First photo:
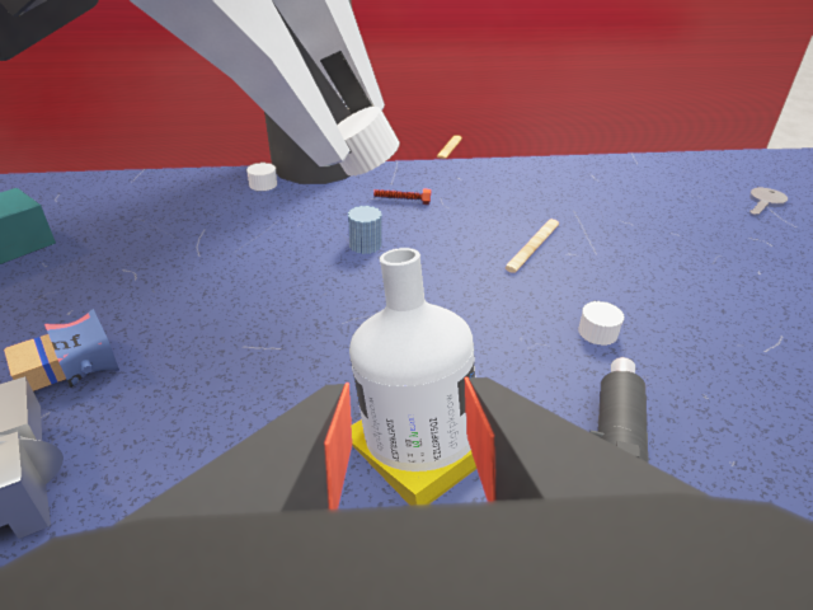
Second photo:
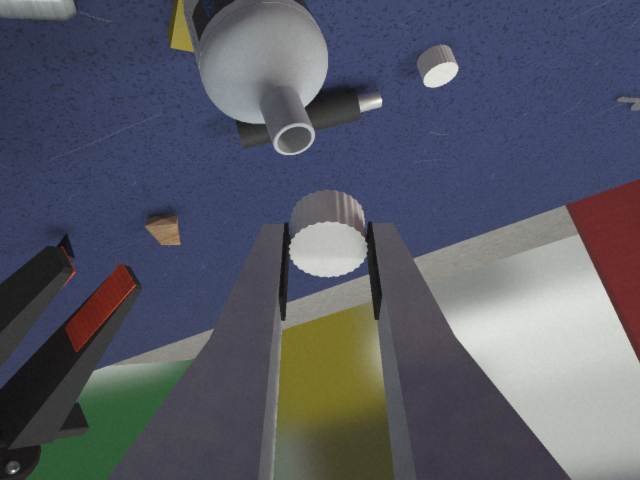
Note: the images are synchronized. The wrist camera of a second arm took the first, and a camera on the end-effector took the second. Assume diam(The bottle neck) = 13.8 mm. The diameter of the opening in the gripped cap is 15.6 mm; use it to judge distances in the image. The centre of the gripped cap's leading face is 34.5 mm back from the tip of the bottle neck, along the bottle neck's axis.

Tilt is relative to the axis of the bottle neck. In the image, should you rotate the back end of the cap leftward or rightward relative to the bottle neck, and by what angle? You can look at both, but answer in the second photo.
Rightward, 13°
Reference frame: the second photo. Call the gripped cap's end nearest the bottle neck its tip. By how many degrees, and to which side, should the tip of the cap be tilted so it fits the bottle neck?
13° to the left
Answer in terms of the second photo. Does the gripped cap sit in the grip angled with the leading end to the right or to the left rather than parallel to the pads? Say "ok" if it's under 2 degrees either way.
ok
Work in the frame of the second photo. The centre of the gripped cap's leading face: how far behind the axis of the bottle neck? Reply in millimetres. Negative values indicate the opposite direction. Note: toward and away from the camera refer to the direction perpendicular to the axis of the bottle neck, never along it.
-5.1
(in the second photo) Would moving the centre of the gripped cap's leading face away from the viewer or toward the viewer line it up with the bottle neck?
Away
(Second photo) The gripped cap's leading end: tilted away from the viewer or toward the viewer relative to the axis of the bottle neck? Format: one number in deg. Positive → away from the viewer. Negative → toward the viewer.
20
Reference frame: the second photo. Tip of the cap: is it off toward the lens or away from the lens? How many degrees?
Away from the lens, 20°
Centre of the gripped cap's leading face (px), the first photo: [372, 157]
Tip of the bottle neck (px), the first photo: [399, 256]
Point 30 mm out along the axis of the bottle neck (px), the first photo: [388, 170]
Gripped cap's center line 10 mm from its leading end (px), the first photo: [356, 130]
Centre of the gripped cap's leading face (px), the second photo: [327, 218]
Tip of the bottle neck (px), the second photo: [294, 140]
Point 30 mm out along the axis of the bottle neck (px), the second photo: [324, 215]
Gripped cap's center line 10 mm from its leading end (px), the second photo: [328, 245]
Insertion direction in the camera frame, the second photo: [-0.31, -0.81, 0.49]
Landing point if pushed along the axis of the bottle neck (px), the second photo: [291, 129]
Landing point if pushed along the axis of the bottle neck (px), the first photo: [385, 255]
